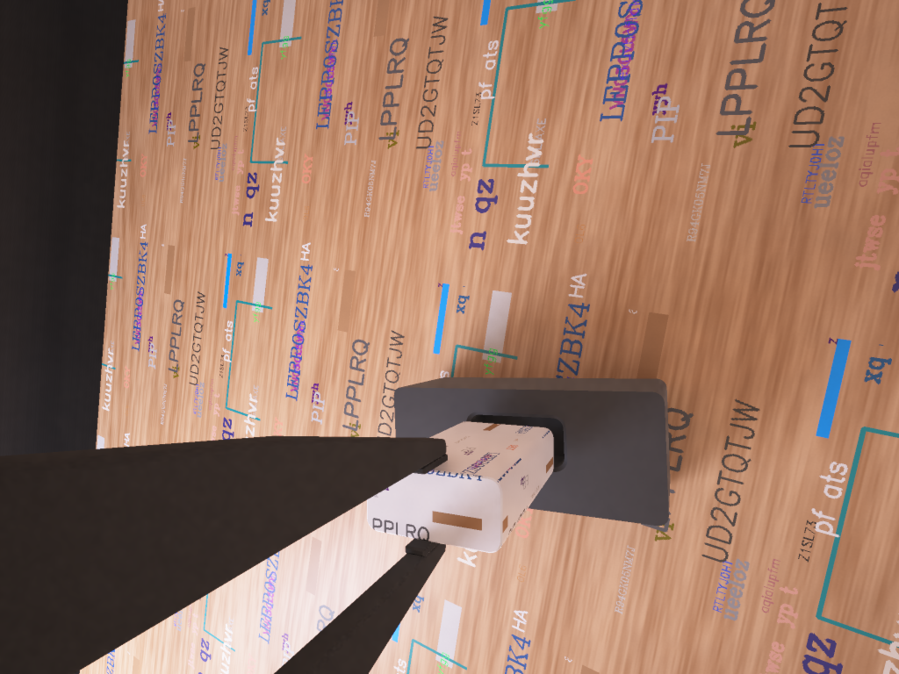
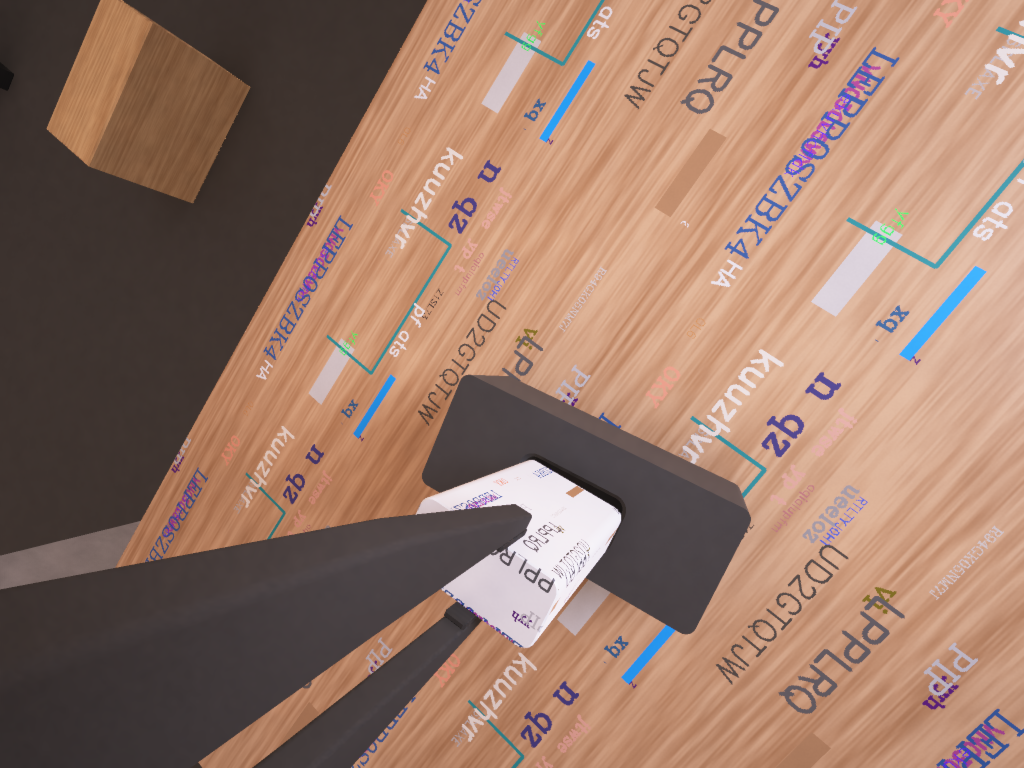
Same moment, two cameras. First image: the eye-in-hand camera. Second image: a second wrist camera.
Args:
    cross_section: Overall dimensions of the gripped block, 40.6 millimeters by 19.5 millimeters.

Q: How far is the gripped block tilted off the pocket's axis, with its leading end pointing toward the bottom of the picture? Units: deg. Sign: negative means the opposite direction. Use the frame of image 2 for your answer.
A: 0
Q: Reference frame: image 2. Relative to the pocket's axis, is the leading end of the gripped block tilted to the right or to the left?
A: Right
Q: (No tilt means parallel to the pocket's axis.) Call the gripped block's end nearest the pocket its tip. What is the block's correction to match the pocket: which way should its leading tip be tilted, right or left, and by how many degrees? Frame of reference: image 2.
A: Left, 3 degrees
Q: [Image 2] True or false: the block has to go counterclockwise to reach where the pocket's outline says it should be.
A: True.
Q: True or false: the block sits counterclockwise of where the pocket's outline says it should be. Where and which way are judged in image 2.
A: False.
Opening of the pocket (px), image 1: [514, 440]
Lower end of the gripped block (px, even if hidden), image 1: [503, 447]
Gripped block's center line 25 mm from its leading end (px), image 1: [484, 463]
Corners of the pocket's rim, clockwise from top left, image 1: [468, 414], [562, 419], [564, 469], [470, 460]
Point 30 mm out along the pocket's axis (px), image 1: [488, 459]
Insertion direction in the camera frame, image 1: [0.44, -0.02, 0.90]
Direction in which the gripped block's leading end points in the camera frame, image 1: [0.39, 0.00, 0.92]
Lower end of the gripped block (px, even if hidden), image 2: [563, 506]
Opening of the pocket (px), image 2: [564, 501]
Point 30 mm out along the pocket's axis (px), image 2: [542, 521]
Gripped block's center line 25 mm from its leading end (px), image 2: [539, 523]
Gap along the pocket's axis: 8.8 mm
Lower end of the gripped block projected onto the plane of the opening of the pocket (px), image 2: [568, 501]
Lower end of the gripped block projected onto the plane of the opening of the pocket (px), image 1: [510, 442]
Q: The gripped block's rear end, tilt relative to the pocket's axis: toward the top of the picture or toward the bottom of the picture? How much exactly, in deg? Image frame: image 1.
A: 1° up
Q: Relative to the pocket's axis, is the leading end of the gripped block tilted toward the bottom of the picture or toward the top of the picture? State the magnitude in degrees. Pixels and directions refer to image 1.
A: 1° down
